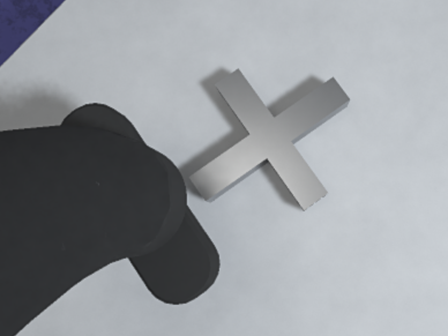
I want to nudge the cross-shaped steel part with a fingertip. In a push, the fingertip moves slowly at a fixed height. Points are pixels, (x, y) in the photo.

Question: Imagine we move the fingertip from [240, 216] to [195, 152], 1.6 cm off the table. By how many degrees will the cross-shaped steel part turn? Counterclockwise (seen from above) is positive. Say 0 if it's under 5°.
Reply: -31

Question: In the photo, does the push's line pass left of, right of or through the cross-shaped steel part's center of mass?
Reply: Left of it

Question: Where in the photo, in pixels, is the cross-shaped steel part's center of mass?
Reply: [271, 140]

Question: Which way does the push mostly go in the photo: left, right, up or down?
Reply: up
